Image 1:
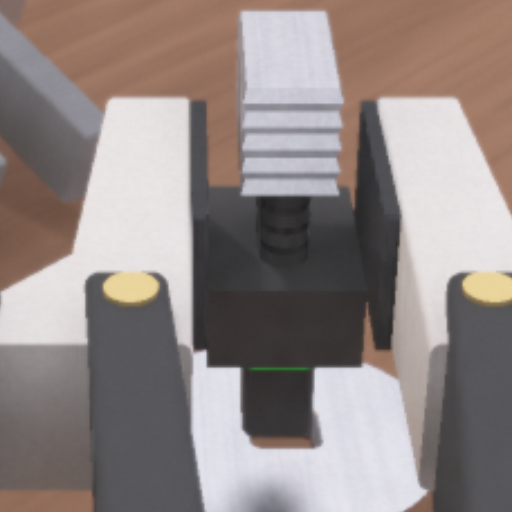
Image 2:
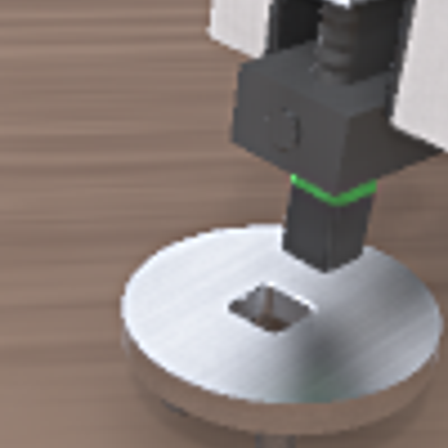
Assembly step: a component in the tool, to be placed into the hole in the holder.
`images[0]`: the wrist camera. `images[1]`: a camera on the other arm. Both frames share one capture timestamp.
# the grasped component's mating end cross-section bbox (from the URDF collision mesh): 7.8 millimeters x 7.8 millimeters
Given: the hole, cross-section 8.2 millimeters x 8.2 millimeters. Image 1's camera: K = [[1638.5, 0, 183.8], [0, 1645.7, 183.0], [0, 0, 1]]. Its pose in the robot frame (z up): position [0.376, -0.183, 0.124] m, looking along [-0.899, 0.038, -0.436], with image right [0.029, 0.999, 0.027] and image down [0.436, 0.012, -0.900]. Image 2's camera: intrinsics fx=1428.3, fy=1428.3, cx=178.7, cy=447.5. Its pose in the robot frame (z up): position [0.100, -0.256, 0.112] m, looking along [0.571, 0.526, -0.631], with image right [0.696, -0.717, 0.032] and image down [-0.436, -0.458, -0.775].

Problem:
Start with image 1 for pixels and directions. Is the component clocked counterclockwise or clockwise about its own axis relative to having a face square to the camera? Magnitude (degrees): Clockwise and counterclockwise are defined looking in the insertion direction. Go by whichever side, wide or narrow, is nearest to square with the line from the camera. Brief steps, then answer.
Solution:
Across its leading end, its midline runs from (240, 415) to (310, 415)
Square to the camera, that would run from (240, 414) to (310, 417)
So it's rolled about 4° counterclockwise
Answer: Counterclockwise, 4°
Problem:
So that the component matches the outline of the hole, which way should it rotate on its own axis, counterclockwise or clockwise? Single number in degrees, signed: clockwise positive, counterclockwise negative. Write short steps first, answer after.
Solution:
Across its leading end, its midline runs from (240, 415) to (310, 415)
Matched to the hole, that would run from (240, 416) to (310, 415)
So it's rolled about 2° clockwise
Answer: -2
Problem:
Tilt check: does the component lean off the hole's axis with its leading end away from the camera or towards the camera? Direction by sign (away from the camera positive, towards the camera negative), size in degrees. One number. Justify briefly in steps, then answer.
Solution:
Leading end at (275, 415)
30 mm back along its center line: (283, 183)
If it were straight, that would be at (290, 174)
The difference has a component of 8.6 px towards the camera
At about 4.15 px/mm, that's 8.6 / 4.15 = 2.1 mm
Its tail end leans asin(2.1 / 30) = 4° that way, so its leading end points away from the camera
Answer: 4
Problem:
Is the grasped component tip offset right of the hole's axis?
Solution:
No
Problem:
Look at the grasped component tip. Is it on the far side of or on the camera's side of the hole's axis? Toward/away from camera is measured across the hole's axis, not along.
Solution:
Camera's side
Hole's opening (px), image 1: (284, 427)
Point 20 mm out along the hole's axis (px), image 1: (293, 278)
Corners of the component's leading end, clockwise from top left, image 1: (239, 394), (308, 394), (312, 437), (241, 437)
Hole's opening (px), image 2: (271, 308)
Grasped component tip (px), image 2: (321, 252)
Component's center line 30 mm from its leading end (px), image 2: (364, 14)
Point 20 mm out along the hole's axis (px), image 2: (283, 161)
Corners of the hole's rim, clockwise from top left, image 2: (224, 307), (268, 282), (318, 308), (274, 334)
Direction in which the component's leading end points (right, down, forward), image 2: [-0.10, 0.79, 0.61]
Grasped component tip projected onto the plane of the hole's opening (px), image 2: (316, 294)
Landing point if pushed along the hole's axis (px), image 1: (272, 460)
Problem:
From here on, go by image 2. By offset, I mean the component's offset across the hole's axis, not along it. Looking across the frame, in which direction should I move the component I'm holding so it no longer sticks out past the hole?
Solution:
To the left.
